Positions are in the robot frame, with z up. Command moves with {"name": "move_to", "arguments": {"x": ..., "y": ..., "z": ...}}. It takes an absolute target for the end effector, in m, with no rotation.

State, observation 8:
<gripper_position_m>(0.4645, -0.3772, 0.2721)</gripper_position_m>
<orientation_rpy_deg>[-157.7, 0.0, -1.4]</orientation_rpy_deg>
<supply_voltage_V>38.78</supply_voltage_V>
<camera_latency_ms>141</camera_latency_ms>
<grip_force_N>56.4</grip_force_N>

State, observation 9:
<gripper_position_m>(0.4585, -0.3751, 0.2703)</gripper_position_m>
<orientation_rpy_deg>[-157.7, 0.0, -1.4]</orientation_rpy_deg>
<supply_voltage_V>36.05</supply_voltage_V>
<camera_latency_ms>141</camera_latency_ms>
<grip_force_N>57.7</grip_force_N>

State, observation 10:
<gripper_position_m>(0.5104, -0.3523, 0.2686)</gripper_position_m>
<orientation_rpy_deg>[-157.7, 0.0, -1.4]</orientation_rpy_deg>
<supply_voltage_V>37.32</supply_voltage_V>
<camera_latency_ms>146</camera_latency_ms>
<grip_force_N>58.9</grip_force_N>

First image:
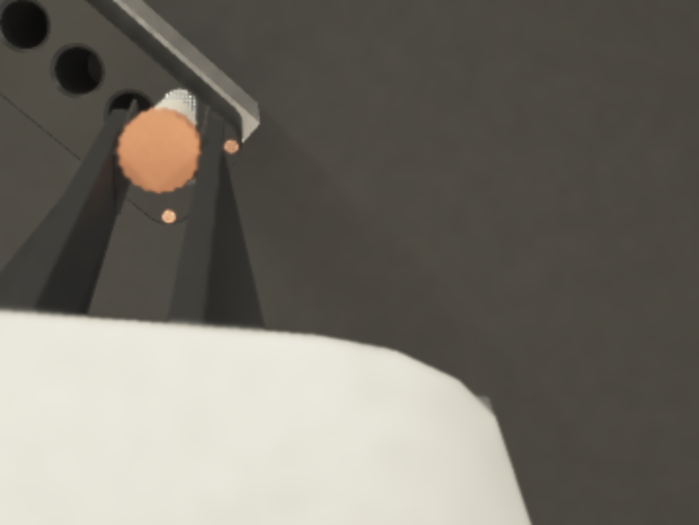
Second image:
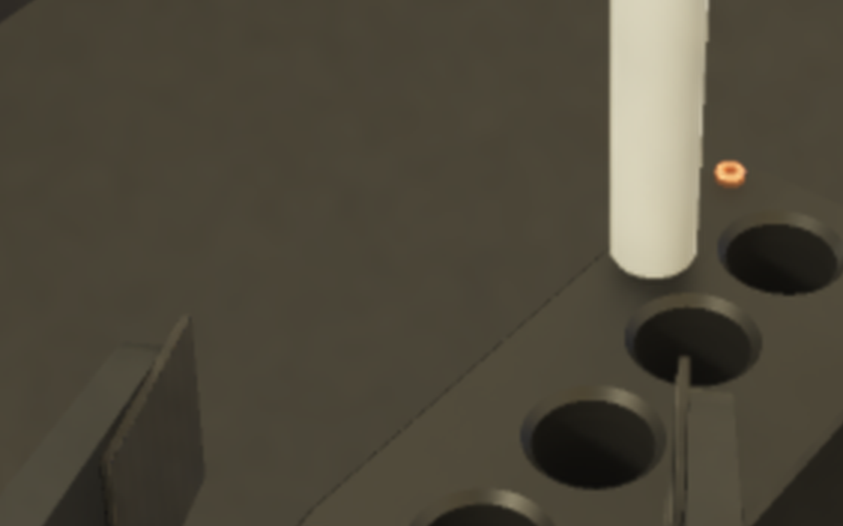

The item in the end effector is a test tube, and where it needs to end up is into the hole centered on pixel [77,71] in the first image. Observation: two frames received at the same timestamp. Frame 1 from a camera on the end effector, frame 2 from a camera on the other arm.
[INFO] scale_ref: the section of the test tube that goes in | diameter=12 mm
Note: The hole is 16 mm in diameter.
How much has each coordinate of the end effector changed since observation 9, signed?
(0.0519, 0.0228, -0.0017)
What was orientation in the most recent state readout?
[-157.7, 0.0, -1.4]
